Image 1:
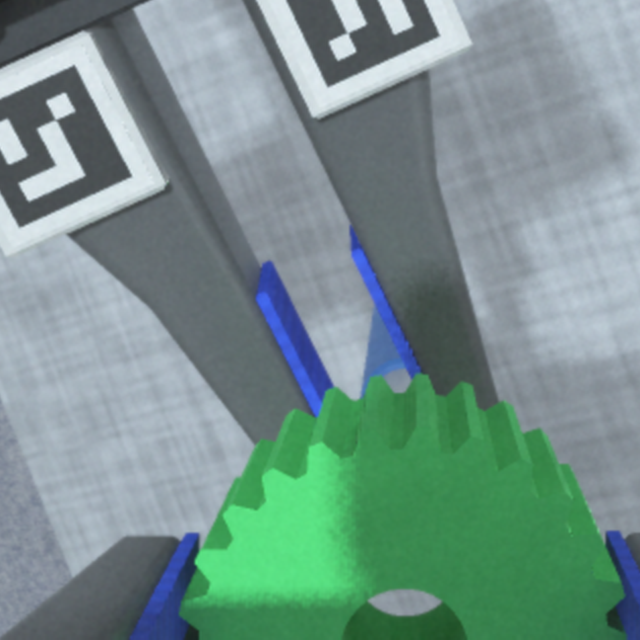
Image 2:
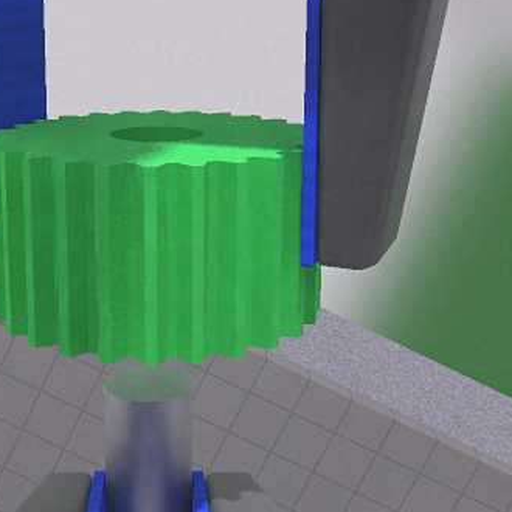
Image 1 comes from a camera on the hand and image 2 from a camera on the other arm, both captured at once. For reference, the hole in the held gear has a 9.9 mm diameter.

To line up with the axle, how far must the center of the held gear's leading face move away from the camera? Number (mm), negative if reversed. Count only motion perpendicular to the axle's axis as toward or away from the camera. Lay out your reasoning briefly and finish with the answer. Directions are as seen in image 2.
Image 2: leading end at (157, 300), axle at (148, 383)
Image 1: leading end at (405, 562), axle at (406, 506)
Let g be the gap along the axis, d the offset away from image 2's camera, and s the offset to the right in image 2
s ≈ 1.0 mm
In image 2 it looks 8.7 mm out along the axis: 0.92 g + 0.4 d = 8.7
In image 1 it looks 4.9 mm out along the axis: 0.34 g + 0.85 d + 0.4 s = 4.9
Solving: g = 8.7 mm, d = 1.8 mm
So: -1.8

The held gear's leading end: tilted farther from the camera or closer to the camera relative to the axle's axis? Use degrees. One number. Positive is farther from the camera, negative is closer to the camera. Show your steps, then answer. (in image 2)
Leading end at (157, 300)
10 mm back along its center line: (156, 211)
If it were straight, that would be at (157, 210)
The difference has a component of 0.5 px closer to the camera
At about 2.11 px/mm, that's 0.5 / 2.11 = 0.2 mm
Its tail end leans asin(0.2 / 10) = 1° that way, so its leading end points farther from the camera
So: 1
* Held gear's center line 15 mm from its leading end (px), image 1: (404, 633)
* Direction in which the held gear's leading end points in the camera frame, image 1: [-0.01, -0.02, 1.00]
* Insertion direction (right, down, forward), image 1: [-0.02, -0.04, 1.00]
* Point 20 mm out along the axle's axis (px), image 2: (148, 202)
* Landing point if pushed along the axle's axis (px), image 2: (157, 375)
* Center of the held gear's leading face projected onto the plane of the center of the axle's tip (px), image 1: (405, 527)

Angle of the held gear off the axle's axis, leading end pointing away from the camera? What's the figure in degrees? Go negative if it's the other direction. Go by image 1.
1

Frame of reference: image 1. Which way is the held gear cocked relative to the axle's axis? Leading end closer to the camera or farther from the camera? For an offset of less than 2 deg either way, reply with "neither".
neither
